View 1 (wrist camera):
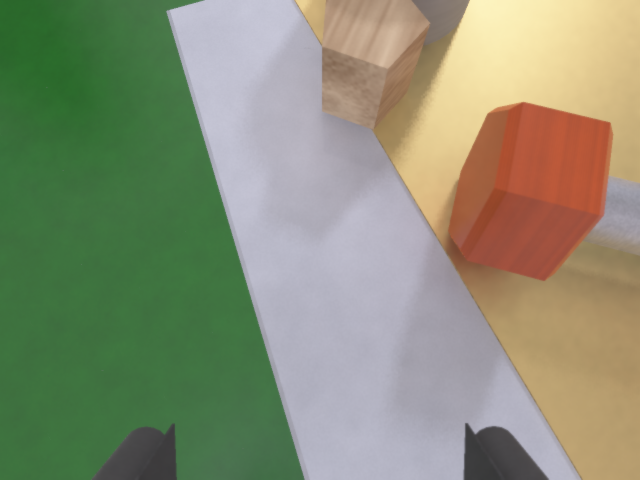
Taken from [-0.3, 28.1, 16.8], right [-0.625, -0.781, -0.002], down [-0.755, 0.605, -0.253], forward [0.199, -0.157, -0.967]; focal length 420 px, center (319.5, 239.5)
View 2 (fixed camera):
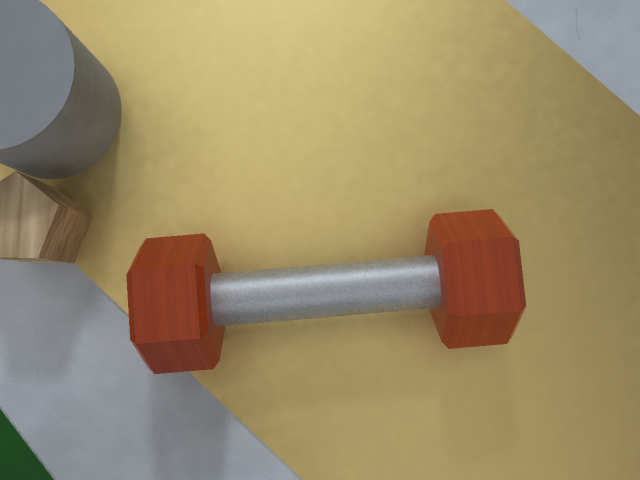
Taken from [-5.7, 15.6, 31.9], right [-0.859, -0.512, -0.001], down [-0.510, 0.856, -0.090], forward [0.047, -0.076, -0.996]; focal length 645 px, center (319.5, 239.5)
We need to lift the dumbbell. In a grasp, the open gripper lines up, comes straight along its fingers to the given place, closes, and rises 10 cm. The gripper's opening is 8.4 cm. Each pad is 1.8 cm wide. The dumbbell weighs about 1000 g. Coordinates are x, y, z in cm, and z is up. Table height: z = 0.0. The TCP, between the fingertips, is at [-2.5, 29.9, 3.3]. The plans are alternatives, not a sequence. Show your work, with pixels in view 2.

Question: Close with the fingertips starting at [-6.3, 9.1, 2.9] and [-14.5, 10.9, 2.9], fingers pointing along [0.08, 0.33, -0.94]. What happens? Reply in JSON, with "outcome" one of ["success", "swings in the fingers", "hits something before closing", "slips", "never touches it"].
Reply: Open fingertips: [405, 181] and [543, 309]
Their height above the table: 2.9 cm
Way in: clear.
The fingers overlap it by 2.5 cm from their tips.
They meet a corner or a slope.
That's too steep for friction to hold.
Answer: {"outcome": "slips"}

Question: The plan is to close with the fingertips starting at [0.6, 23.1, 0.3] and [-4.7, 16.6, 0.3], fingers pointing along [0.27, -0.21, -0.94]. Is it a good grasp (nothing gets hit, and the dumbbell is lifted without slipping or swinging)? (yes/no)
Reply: Open fingertips: [129, 365] and [291, 304]
Their height above the table: 0.3 cm
Way in: a finger hits the dumbbell at [315, 308].
Answer: no
